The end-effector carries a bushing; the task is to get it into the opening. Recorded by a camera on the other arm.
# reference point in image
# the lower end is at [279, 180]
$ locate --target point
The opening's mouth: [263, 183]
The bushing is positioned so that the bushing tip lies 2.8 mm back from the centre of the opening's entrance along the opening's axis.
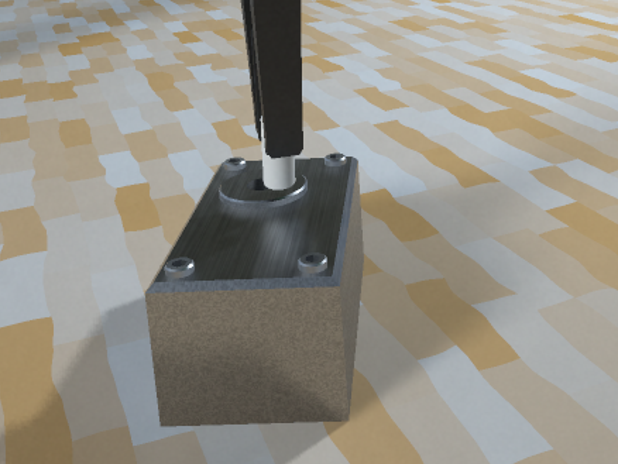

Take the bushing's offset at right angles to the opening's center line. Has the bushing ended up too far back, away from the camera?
No
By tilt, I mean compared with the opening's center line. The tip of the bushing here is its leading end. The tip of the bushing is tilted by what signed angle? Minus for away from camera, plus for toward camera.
-12°
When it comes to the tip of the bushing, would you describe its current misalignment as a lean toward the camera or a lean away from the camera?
Away
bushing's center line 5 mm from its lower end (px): [278, 162]
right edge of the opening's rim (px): [279, 182]
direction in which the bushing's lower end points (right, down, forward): [-0.01, 0.92, 0.39]
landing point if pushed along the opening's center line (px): [280, 192]
